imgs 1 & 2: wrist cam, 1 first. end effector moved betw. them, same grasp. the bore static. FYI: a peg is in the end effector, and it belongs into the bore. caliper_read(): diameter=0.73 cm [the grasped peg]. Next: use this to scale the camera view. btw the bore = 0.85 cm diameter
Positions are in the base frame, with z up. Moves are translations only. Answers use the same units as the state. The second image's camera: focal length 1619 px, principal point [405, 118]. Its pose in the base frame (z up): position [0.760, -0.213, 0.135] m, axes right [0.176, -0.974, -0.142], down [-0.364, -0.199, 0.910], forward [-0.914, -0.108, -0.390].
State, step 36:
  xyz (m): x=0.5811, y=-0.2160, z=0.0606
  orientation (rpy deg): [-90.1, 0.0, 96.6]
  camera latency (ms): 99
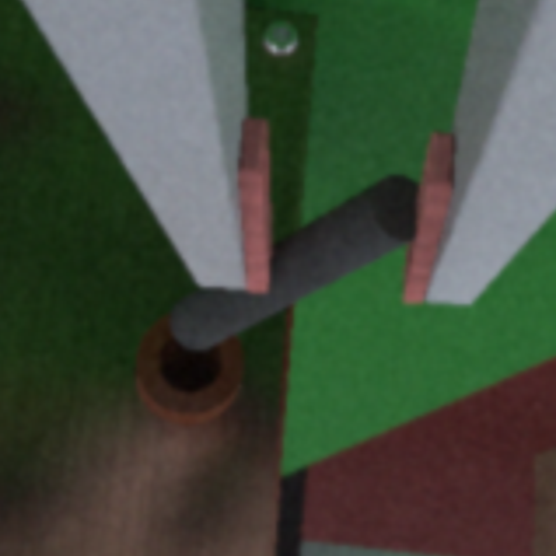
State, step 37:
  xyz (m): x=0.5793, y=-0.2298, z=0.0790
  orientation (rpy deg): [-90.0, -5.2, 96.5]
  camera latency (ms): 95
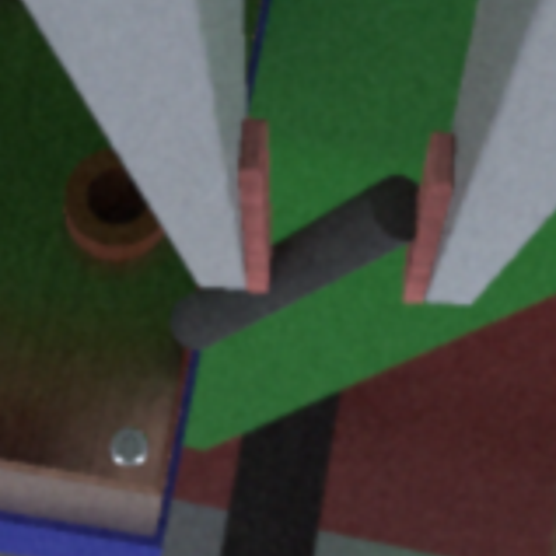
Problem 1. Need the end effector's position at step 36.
x=0.5811, y=-0.2160, z=0.0606
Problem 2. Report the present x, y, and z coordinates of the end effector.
x=0.5793, y=-0.2298, z=0.0790
